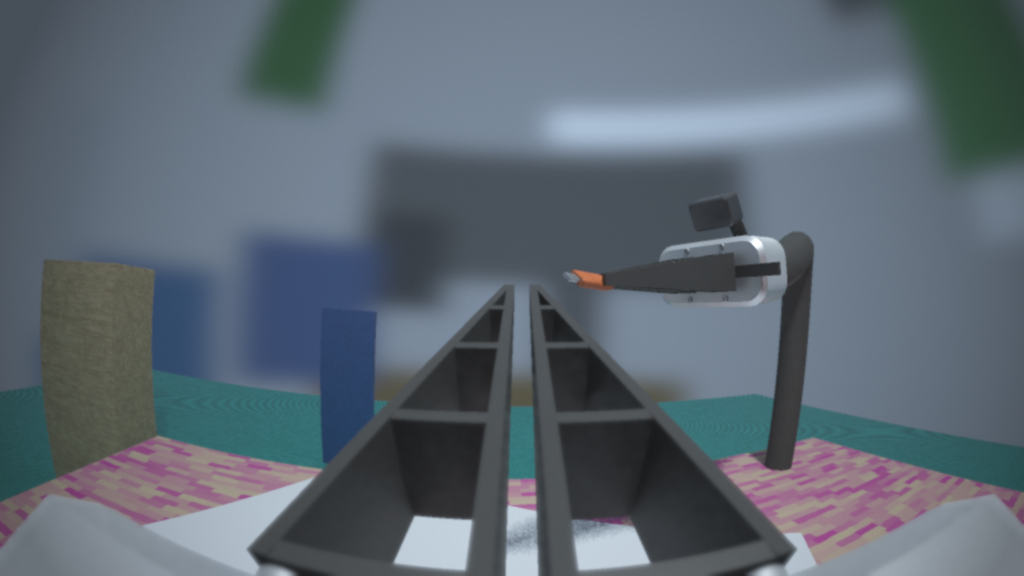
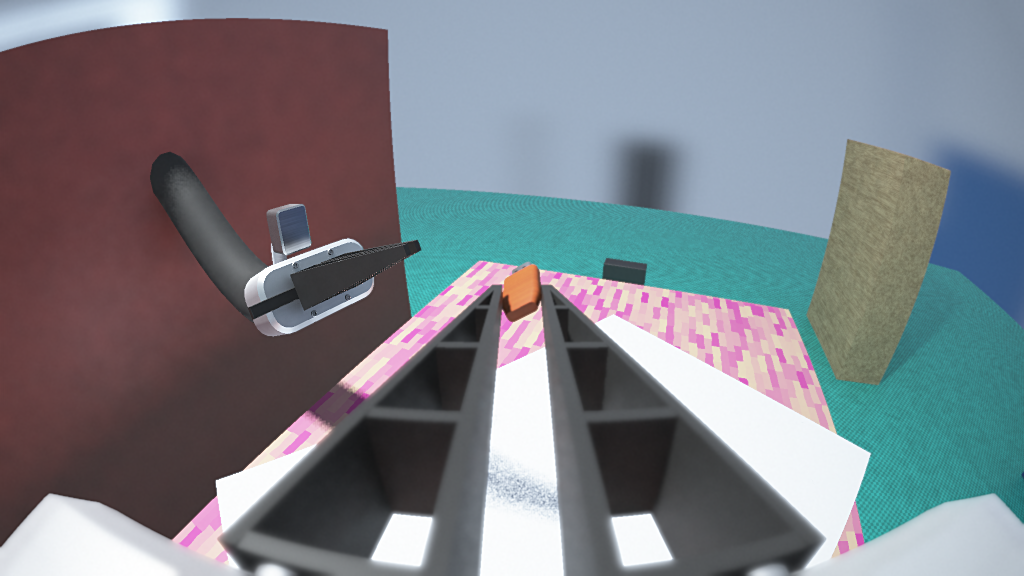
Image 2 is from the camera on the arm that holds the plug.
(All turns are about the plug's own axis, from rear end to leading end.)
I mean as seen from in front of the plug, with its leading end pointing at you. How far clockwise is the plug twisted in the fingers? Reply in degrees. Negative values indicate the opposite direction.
31
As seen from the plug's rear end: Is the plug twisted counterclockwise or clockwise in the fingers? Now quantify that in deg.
Counterclockwise, 31°
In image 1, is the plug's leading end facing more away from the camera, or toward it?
Toward
